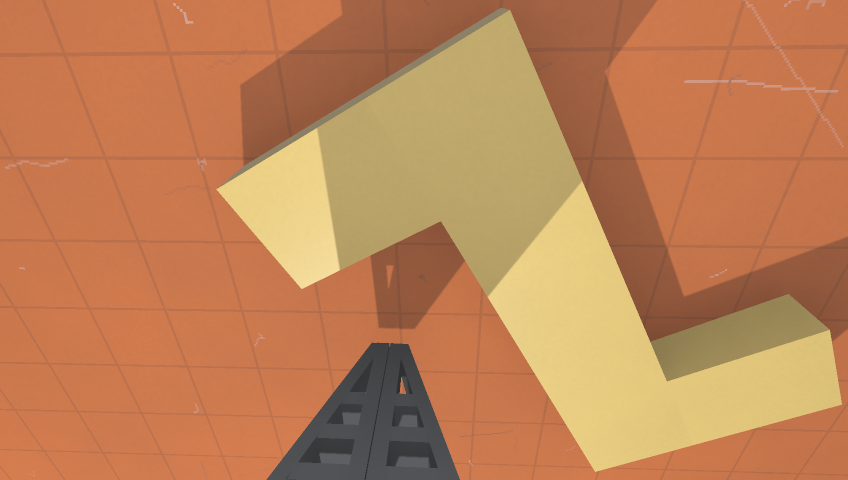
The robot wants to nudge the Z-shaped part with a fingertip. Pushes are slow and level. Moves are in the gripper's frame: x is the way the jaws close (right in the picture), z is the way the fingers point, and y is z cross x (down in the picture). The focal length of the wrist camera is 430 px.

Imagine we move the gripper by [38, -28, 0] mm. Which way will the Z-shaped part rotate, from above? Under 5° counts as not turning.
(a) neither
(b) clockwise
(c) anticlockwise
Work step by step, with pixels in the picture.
The push goes from [390, 349] to [581, 249].
In the picture, it goes mostly right.
The center of mass is at [558, 291]. Projected to the push's height, it's at [556, 287].
The push's line passes above the center of mass.
Pushing right, above the center of mass, turns it clockwise.
Answer: b

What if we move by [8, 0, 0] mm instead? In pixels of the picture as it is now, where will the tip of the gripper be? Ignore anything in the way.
[423, 351]

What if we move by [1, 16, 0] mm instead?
[396, 399]
